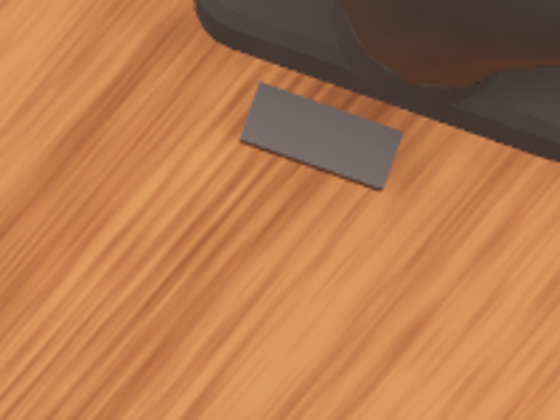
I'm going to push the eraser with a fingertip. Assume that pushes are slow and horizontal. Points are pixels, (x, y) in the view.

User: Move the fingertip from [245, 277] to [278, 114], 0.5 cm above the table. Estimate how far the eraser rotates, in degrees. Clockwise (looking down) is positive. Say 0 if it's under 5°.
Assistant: 38
